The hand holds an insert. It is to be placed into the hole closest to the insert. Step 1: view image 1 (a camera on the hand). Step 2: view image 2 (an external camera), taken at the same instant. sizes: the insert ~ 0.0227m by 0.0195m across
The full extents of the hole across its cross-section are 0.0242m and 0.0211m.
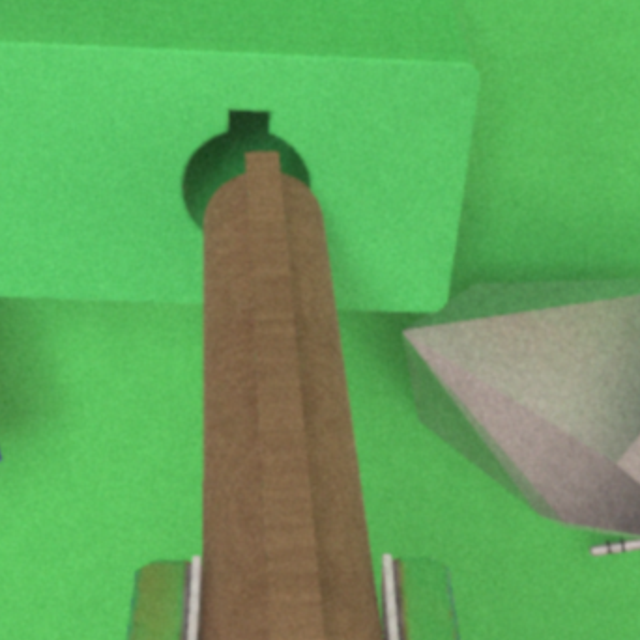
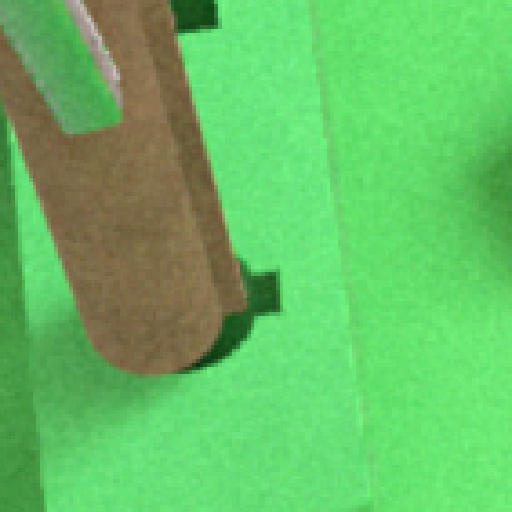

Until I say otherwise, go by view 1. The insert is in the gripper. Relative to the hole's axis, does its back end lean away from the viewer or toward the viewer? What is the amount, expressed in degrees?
0 deg

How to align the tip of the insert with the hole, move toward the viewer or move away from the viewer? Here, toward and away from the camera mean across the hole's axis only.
Toward

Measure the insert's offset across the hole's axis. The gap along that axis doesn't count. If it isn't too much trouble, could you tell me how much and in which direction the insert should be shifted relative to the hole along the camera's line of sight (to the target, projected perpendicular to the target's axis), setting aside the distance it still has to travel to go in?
3.9 mm toward the camera

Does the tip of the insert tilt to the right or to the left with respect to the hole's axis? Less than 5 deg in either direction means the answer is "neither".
neither

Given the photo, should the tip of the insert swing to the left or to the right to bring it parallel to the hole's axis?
Right

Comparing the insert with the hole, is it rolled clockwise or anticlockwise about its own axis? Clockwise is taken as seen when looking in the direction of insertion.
Anticlockwise
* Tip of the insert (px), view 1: (263, 226)
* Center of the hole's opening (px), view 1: (246, 191)
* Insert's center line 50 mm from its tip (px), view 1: (276, 409)
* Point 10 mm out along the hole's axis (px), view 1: (245, 220)
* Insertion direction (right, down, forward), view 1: [-0.02, -0.64, 0.77]
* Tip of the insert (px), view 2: (153, 311)
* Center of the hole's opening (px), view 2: (182, 304)
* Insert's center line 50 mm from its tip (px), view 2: (100, 146)
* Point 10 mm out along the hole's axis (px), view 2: (173, 271)
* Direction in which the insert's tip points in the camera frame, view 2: [0.00, 0.35, 0.94]
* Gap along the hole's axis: 4.5 mm
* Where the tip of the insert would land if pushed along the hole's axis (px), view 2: (157, 326)
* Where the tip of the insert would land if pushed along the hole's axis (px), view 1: (263, 213)
